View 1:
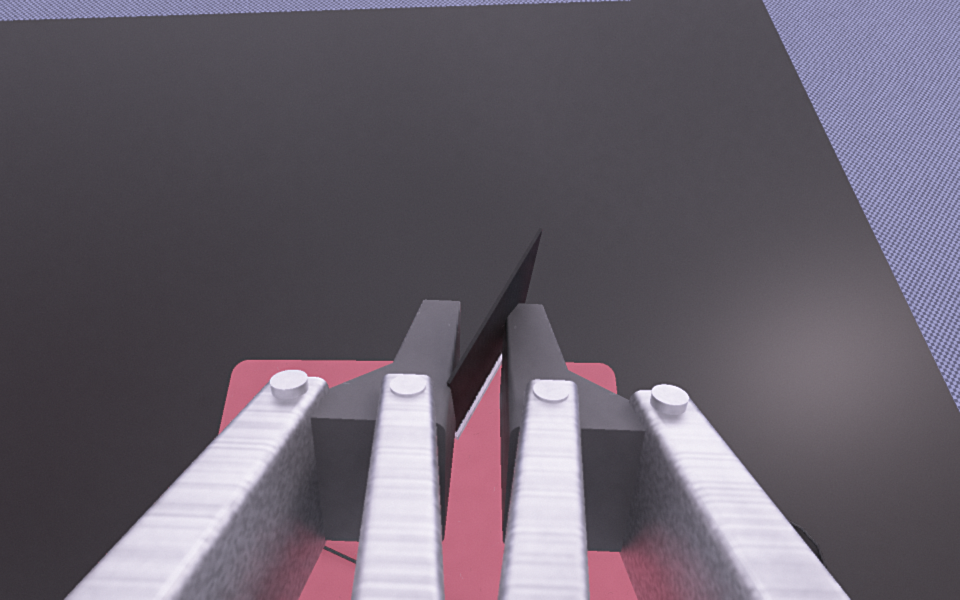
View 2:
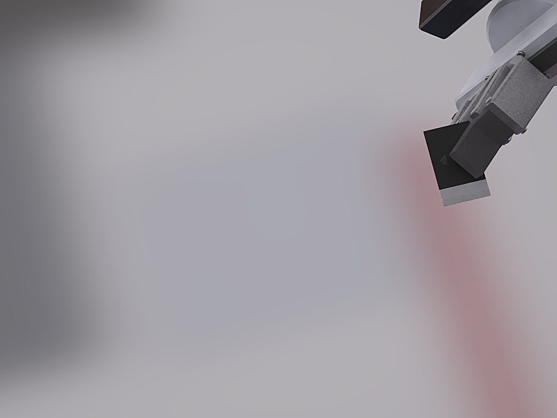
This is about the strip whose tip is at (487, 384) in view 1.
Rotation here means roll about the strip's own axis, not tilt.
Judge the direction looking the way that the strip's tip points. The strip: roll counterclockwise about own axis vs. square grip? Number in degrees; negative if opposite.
-27
